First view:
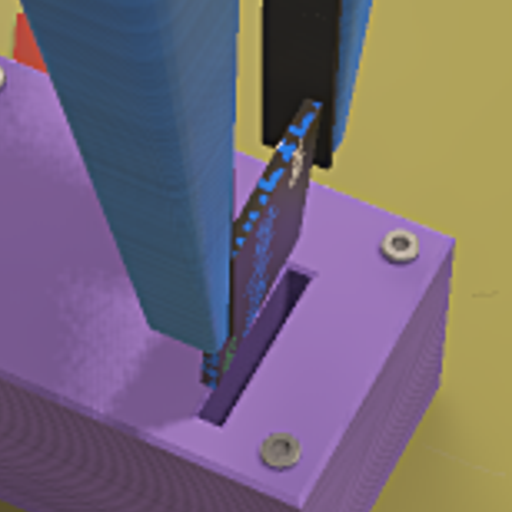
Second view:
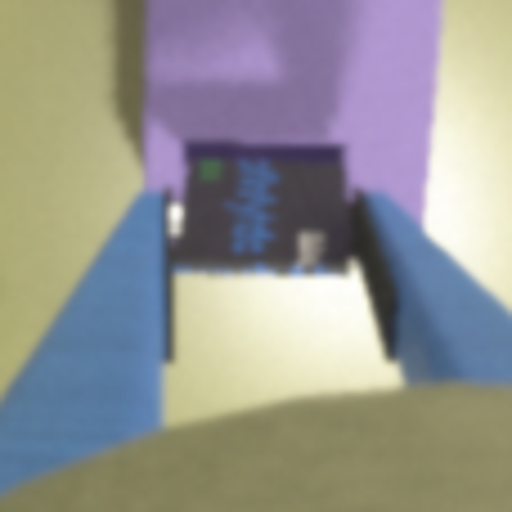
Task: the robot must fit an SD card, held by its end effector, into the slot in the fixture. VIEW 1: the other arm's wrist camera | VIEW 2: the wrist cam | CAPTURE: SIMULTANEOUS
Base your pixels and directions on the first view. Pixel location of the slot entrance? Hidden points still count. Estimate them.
[255, 343]
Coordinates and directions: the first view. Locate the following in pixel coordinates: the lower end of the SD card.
[250, 309]
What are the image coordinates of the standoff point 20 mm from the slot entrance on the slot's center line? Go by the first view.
[251, 252]
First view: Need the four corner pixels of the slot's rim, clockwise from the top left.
[287, 264], [312, 275], [221, 425], [195, 414]
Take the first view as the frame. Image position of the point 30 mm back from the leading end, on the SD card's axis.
[266, 191]
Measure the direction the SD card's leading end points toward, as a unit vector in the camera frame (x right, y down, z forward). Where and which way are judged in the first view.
[-0.09, 0.32, 0.94]
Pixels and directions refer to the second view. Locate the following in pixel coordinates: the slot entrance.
[263, 155]
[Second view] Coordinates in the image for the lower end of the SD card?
[266, 167]
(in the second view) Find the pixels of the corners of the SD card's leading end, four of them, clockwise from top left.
[187, 158], [346, 163], [345, 176], [187, 171]
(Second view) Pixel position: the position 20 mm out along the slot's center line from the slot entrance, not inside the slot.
[272, 196]
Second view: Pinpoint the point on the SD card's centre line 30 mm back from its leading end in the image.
[262, 263]
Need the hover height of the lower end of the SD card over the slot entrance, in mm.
7.5 mm
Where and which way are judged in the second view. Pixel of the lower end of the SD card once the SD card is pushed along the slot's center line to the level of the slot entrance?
[263, 152]
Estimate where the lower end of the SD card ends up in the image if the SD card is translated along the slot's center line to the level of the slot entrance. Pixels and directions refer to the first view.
[252, 342]
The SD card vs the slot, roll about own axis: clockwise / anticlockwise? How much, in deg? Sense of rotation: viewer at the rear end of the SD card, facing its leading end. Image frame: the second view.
anticlockwise, 1°
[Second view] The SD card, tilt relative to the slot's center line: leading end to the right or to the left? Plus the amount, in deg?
right, 6°
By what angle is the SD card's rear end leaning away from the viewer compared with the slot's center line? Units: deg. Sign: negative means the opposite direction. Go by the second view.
6
